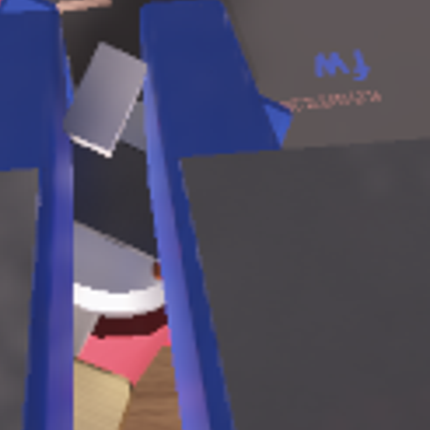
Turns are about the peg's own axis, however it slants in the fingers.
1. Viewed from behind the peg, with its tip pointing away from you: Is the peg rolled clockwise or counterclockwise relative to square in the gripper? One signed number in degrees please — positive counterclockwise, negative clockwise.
-29.2
